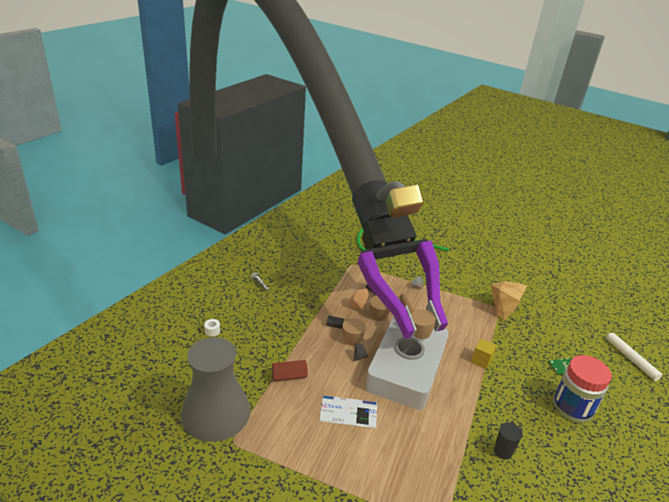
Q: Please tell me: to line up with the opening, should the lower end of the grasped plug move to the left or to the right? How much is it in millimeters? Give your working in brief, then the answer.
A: Bottom at [421, 333], opening at [409, 347]
Gap along the axis ≈ 19.8 mm
Pushed straight in, it lands at [418, 345]
Its miss has a component of 8.3 px to the right
Scale that way ≈ 0.85 px/mm
Offset = 8.3 / 0.85 = 9.8 mm
So: left, 9.8 mm

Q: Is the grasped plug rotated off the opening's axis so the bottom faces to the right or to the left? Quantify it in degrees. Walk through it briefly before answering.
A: Bottom at [421, 333]
20 mm back along its center line: [422, 320]
If it were straight, that would be at [424, 320]
The difference has a component of 1.6 px to the left
At about 0.87 px/mm, that's 1.6 / 0.87 = 1.8 mm
Its top leans asin(1.8 / 20) = 5° that way, so its bottom points to the right
So: right, 5°

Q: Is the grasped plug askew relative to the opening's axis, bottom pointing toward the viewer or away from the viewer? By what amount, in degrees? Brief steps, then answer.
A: If it were straight, the grasped plug would be seen about 49° from end-on
It's seen about 49° from end-on
Its top leans 49 - 49 = 0°
So: 0°

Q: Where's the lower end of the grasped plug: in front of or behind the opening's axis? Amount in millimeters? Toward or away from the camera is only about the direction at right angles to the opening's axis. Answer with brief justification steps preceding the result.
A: Bottom at [421, 333], opening at [409, 347]
Gap along the axis ≈ 19.8 mm
Pushed straight in, it lands at [418, 345]
Its miss has a component of 3.7 px away from the viewer
Scale that way ≈ 0.57 px/mm
Offset = 3.7 / 0.57 = 6.5 mm
So: behind, 6.5 mm

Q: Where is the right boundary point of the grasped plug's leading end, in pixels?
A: [430, 334]

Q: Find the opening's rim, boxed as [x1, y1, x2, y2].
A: [398, 338, 421, 355]

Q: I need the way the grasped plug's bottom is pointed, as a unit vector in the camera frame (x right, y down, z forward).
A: [0.01, 0.84, 0.54]

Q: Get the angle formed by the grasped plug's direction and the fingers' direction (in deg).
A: 65°
